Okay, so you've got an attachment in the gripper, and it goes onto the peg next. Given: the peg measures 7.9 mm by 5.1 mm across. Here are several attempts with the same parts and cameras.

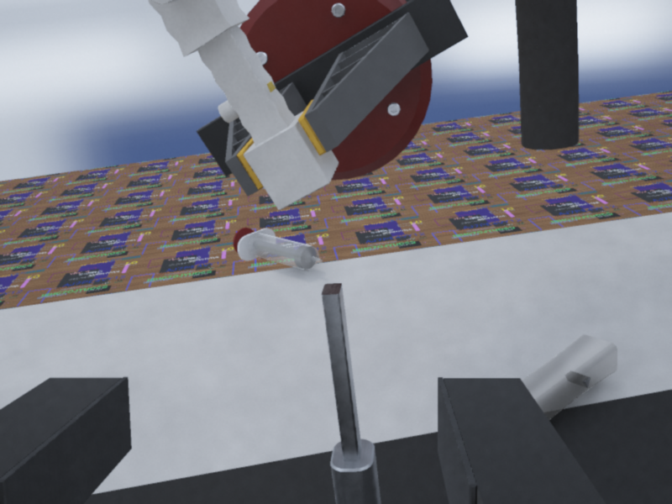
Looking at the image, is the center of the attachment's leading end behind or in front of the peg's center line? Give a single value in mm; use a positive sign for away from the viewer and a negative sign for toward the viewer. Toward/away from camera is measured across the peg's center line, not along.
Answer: -3.8
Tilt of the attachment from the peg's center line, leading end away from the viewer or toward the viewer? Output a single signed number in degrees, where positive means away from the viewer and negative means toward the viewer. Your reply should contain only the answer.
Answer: -2
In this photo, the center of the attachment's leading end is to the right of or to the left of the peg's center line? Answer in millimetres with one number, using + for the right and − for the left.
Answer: -2.3

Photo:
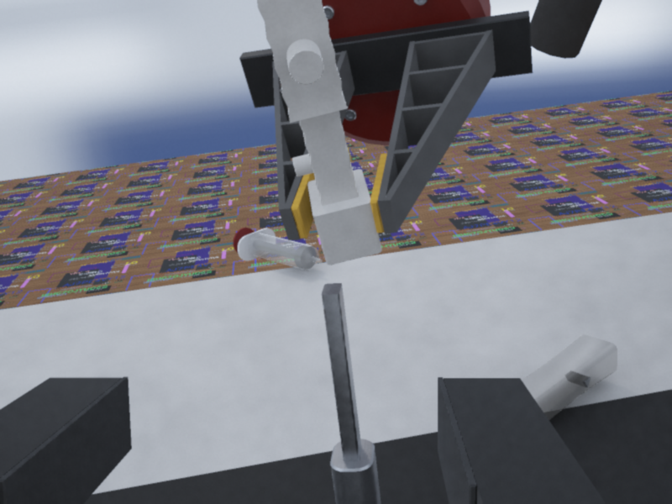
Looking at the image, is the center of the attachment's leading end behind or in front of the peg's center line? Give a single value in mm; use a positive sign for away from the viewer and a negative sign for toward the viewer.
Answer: 4.4
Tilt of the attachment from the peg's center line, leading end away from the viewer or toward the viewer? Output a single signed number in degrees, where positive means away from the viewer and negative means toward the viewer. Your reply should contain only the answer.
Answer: 16
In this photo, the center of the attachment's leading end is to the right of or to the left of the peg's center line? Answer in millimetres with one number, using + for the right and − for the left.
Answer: 6.8

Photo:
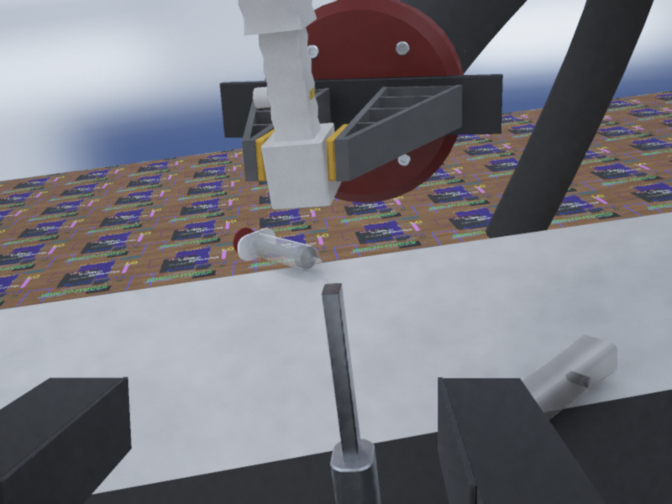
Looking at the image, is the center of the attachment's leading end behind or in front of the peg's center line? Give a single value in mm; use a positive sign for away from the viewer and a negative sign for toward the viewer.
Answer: -1.9
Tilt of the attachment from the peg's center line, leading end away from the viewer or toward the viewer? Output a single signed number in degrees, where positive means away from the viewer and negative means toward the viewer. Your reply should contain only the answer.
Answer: 4
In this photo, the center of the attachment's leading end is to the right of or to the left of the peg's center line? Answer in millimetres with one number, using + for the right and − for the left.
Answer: -3.2

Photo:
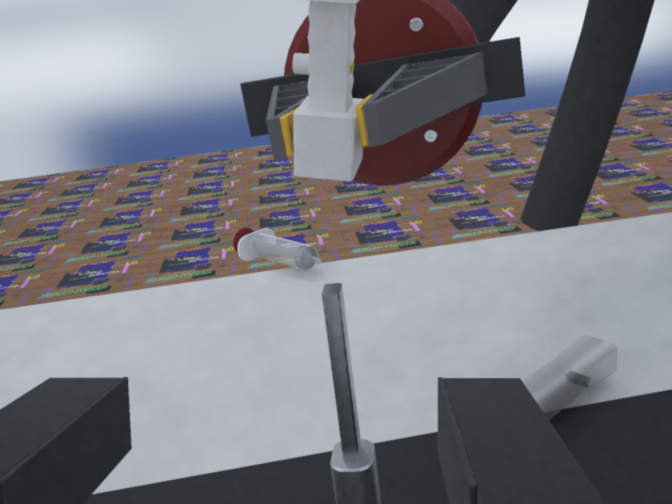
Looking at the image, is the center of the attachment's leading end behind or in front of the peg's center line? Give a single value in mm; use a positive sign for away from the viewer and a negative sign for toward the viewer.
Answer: 1.7
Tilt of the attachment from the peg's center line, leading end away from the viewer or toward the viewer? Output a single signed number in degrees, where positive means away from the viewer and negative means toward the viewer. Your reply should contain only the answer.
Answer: 8
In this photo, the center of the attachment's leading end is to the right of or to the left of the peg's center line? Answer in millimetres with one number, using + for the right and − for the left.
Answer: 3.3

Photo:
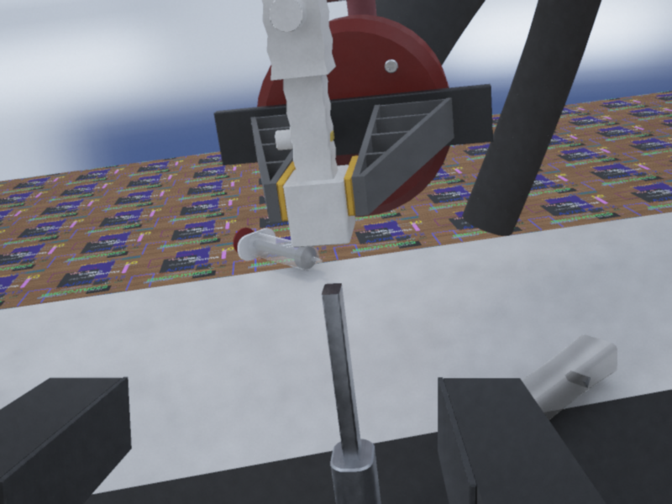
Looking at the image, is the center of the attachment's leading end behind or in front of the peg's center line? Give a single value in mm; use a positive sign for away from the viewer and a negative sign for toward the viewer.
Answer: 0.0
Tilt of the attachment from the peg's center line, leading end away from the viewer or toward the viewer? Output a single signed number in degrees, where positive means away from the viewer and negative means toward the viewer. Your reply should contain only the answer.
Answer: 0
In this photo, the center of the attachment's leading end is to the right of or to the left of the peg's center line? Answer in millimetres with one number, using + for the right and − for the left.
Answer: 0.0
